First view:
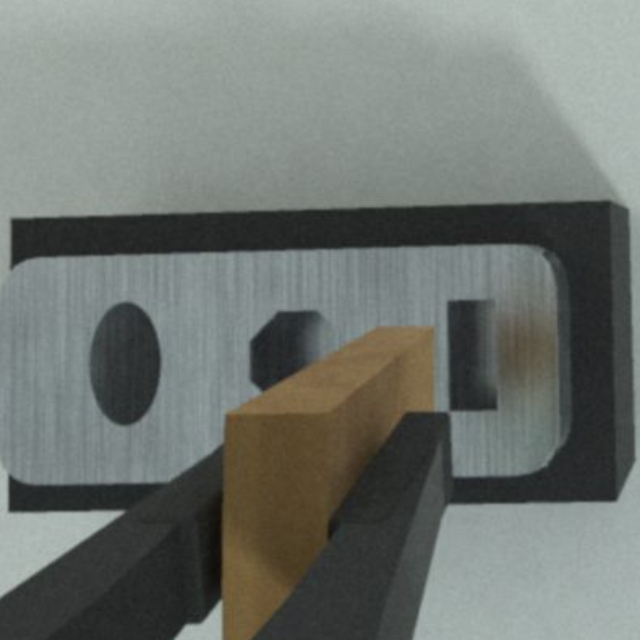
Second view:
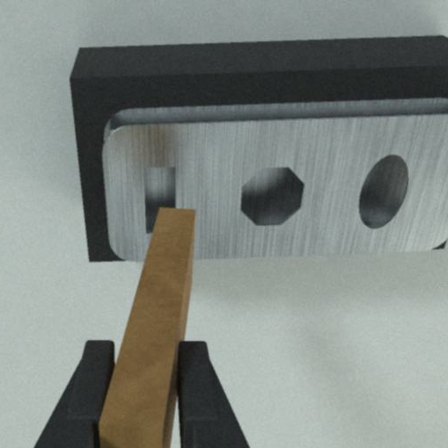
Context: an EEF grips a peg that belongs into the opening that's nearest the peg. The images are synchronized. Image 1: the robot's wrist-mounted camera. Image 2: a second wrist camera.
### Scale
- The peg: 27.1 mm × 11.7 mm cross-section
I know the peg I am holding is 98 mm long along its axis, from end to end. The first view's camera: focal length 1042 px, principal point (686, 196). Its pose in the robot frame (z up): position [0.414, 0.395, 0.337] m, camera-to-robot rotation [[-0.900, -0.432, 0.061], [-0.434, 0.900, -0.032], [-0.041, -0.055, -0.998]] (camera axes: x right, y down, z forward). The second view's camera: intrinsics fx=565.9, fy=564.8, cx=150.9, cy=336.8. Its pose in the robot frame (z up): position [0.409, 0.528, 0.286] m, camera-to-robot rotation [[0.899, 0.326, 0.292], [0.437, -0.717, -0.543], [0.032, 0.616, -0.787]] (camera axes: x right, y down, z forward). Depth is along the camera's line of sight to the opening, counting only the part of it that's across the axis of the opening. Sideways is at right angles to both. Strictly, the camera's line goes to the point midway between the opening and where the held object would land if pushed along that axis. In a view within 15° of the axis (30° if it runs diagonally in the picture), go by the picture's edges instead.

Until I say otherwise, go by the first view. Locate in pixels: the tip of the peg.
(405, 391)
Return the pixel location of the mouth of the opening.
(472, 355)
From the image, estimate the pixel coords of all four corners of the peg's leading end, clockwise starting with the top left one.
(377, 326), (434, 326), (433, 455), (376, 457)
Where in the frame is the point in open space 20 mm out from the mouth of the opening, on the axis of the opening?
(450, 363)
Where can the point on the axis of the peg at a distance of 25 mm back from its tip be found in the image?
(384, 413)
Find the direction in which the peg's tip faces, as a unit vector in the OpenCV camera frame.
[-0.12, 0.02, 0.99]
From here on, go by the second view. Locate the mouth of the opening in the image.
(160, 201)
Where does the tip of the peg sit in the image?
(176, 246)
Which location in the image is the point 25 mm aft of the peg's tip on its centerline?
(169, 284)
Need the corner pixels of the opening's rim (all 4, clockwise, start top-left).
(143, 168), (176, 167), (175, 232), (146, 233)
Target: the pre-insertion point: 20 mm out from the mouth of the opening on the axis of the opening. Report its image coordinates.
(162, 224)
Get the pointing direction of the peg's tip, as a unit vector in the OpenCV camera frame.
[0.12, -0.58, 0.80]
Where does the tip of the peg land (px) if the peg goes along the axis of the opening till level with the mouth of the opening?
(169, 193)
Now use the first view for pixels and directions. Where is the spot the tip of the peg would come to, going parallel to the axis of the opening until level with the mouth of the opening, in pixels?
(458, 368)
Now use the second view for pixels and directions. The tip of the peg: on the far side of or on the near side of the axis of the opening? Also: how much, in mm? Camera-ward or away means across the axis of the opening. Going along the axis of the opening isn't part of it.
near side, 2.9 mm
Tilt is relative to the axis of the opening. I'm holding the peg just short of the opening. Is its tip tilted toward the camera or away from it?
Away from the camera.
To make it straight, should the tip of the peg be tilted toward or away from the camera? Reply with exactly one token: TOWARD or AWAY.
TOWARD
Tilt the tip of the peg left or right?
Left
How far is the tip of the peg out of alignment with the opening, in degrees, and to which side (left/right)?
9 degrees, right
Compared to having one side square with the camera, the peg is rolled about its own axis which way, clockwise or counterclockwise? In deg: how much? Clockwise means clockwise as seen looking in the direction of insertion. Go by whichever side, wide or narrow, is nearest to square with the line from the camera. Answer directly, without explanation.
counterclockwise, 8°
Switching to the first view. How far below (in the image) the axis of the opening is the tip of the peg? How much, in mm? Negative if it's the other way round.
1.8
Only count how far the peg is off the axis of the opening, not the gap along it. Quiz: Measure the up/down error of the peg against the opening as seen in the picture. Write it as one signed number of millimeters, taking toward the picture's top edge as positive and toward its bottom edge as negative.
-1.8 mm
